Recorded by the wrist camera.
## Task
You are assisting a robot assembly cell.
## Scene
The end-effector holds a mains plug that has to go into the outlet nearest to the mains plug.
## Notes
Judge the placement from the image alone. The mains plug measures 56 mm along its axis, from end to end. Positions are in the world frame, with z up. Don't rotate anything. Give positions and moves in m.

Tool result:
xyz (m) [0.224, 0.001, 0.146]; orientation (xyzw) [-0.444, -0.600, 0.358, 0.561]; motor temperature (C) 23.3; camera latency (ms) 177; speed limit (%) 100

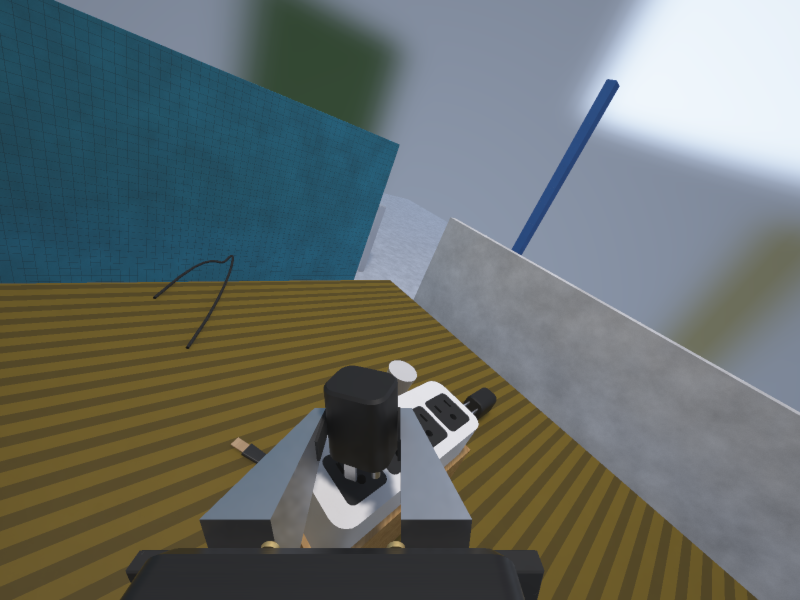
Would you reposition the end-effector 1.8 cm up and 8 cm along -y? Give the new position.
[0.224, -0.079, 0.164]

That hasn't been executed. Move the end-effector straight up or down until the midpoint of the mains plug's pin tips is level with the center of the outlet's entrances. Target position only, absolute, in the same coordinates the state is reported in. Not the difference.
[0.224, 0.001, 0.139]
